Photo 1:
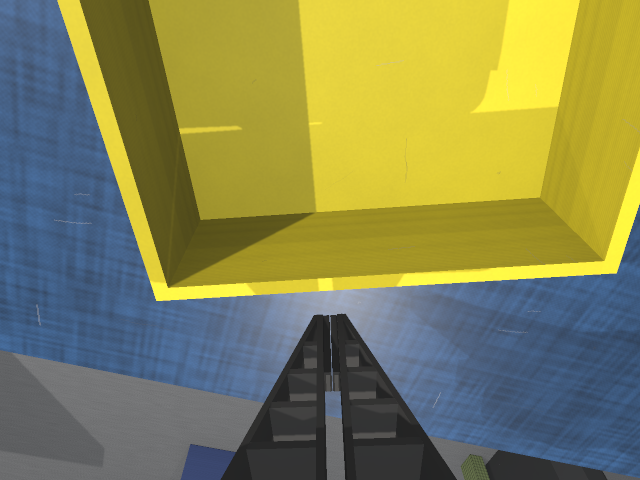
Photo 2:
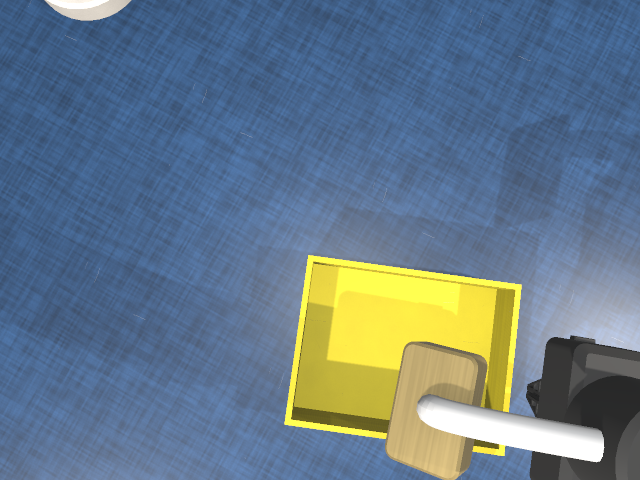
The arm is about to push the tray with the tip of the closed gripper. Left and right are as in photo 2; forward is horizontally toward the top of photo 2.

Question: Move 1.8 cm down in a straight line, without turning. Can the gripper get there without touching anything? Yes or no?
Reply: Yes
